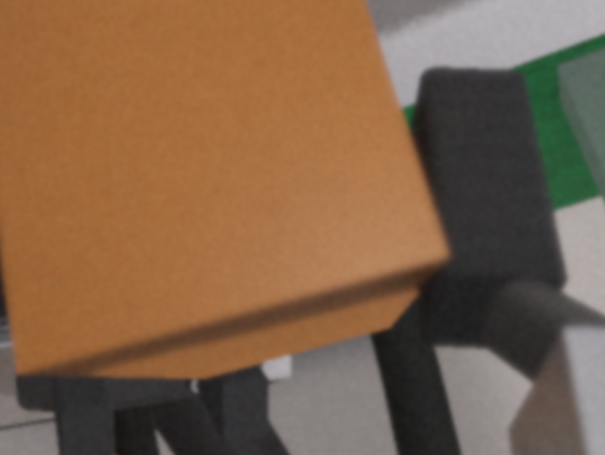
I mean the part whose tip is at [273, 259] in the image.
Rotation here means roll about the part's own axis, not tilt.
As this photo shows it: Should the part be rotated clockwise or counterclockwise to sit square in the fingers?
clockwise
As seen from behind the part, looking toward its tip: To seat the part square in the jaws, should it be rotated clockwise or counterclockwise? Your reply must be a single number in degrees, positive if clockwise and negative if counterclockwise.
17
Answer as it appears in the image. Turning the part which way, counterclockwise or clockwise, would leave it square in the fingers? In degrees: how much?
clockwise, 17°
